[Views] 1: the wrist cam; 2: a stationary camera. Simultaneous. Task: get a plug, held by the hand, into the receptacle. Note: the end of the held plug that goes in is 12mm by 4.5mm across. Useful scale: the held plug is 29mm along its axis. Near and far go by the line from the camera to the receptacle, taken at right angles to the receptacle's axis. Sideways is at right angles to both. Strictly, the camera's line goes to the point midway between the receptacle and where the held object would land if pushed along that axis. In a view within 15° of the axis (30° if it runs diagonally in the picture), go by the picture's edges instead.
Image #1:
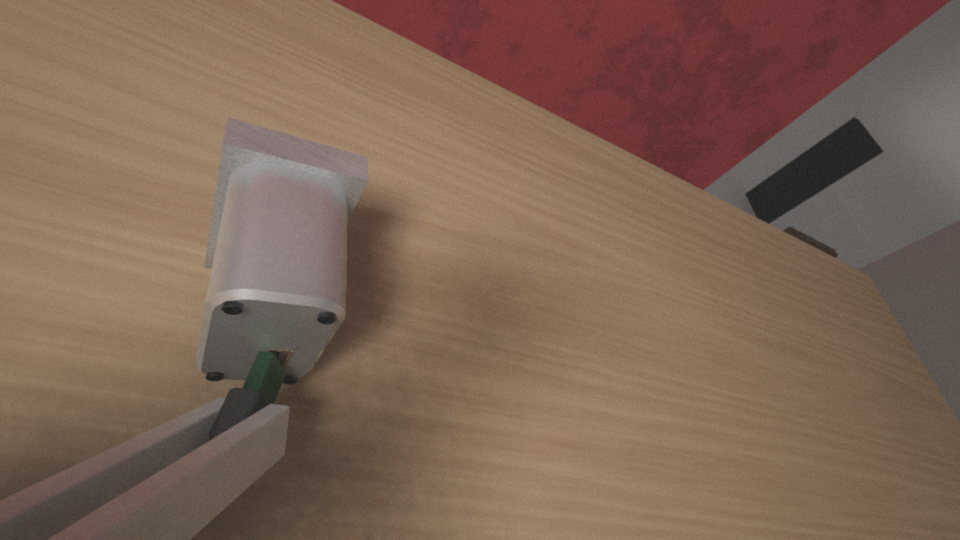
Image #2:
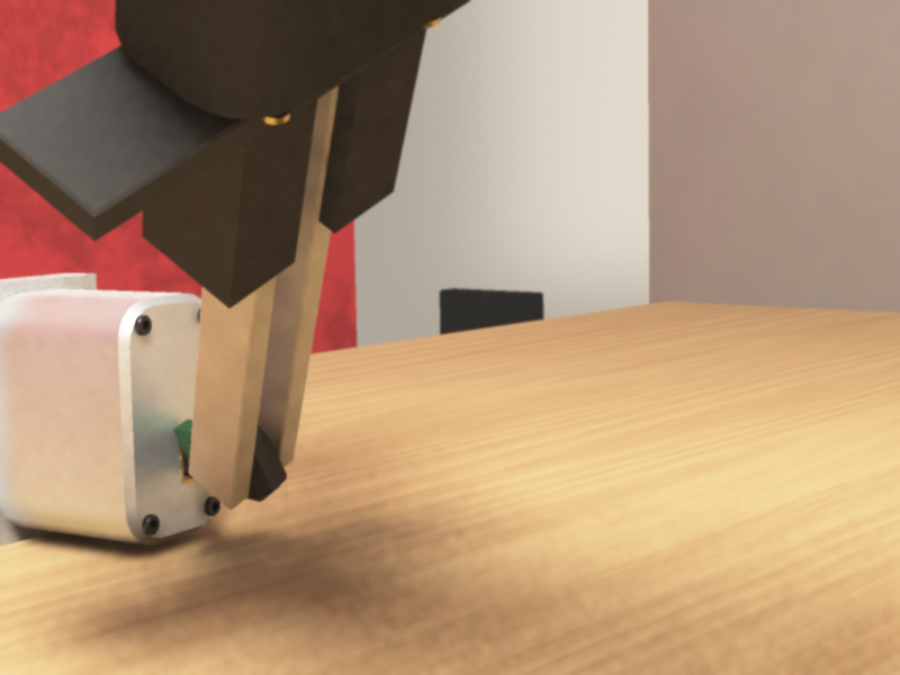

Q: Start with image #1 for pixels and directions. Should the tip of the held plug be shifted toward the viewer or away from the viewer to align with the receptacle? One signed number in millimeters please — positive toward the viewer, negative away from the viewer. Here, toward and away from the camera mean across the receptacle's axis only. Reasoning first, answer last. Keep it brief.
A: Image #1: tip at [273, 362], receptacle at [276, 360]
Image #2: tip at [190, 446], receptacle at [189, 451]
Let g be the gap along the axis, d the offset away from image #1's camera, and s the offset to the right in image #1
s ≈ -0.9 mm
In image #1 it looks 0.6 mm out along the axis: 0.93 g + 0.38 d = 0.6
In image #2 it looks -1.3 mm across the axis (down is positive): 0.93 d - 0.36 s = -1.3
Solving: g = 1.4 mm, d = -1.7 mm
Final answer: -1.7
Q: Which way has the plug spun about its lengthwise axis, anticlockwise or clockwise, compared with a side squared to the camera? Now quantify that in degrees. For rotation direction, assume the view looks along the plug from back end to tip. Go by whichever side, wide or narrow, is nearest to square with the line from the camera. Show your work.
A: Across its tip, its midline runs from [265, 361] to [281, 362]
Square to the camera, that would run from [264, 359] to [281, 364]
So it's rolled about 26° anticlockwise
Final answer: 26° anticlockwise
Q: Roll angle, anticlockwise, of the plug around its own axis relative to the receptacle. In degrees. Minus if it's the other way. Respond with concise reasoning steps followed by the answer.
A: Across its tip, its midline runs from [265, 361] to [281, 362]
Matched to the receptacle, that would run from [264, 359] to [281, 364]
So it's rolled about 27° anticlockwise
Final answer: 27
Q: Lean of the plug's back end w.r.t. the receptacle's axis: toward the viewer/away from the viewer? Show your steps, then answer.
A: If it were straight, the plug would be seen about 68° from end-on
It's seen about 67° from end-on
Its back end leans 68 - 67 = 1° toward the viewer, so its tip points away from the viewer
Final answer: Toward
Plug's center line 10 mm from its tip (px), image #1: [258, 395]
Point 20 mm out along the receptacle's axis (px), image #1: [269, 431]
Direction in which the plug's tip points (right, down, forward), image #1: [0.10, -0.77, 0.63]
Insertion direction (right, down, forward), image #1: [-0.14, -0.84, 0.52]
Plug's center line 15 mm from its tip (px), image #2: [230, 454]
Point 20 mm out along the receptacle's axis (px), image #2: [260, 458]
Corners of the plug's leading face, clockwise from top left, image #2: [172, 429], [187, 418], [209, 462], [194, 473]
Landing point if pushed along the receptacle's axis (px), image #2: [186, 445]
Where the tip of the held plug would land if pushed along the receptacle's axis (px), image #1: [273, 357]
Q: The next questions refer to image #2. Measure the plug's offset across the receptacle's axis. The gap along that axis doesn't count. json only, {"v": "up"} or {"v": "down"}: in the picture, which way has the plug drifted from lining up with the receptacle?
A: {"v": "up"}
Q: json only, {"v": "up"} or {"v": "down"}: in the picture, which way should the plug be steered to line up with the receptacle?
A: {"v": "down"}
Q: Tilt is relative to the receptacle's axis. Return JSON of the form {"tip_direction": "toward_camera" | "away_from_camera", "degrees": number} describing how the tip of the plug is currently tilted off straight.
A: {"tip_direction": "away_from_camera", "degrees": 15}
